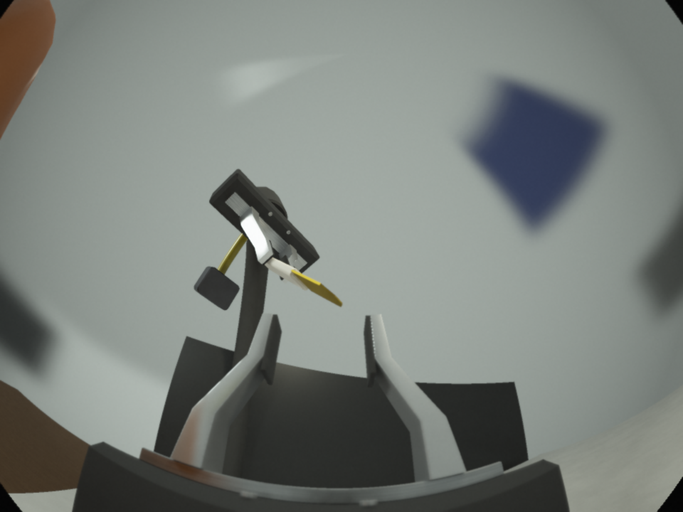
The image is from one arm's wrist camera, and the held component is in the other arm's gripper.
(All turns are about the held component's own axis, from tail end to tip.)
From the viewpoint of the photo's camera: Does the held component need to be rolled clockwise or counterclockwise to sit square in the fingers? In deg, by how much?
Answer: 4° counterclockwise
